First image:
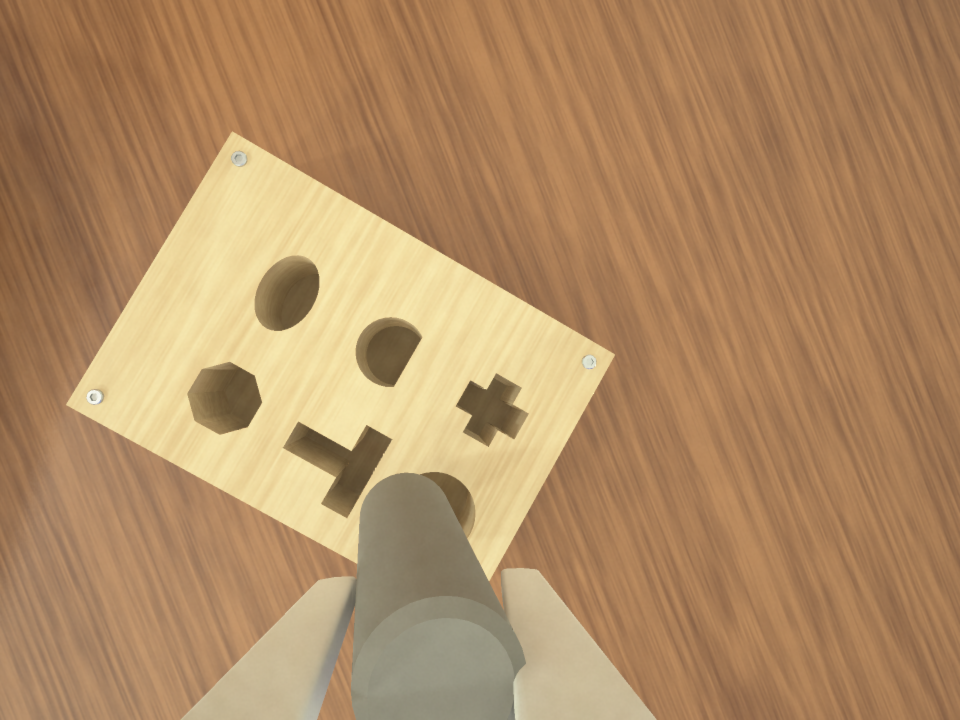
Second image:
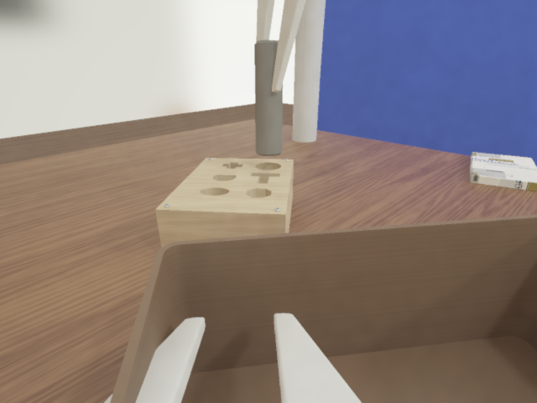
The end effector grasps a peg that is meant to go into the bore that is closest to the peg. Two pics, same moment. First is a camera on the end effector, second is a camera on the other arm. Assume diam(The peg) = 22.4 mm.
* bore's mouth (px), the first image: (433, 514)
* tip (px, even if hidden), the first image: (405, 515)
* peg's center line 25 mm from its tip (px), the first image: (411, 545)
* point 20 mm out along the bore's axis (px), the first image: (434, 531)
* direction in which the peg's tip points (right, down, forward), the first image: [-0.16, -0.02, 0.99]
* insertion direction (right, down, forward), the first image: [-0.08, 0.02, 1.00]
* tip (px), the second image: (268, 154)
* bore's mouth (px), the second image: (268, 166)
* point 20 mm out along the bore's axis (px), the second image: (268, 143)
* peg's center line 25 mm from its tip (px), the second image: (268, 123)
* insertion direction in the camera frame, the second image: [0.01, 0.91, 0.41]
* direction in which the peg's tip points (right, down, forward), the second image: [0.01, 0.94, 0.33]
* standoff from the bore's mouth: 13 mm
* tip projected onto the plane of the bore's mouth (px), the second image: (269, 168)
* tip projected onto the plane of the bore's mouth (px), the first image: (406, 505)
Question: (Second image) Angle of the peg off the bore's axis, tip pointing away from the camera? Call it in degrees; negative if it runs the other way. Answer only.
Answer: -5
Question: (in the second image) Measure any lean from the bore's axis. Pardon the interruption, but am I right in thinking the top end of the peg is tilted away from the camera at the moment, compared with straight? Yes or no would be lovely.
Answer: Yes
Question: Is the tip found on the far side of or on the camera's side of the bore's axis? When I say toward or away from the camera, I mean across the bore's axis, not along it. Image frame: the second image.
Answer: camera's side
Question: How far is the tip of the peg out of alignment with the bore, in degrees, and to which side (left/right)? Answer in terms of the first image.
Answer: 5 degrees, left
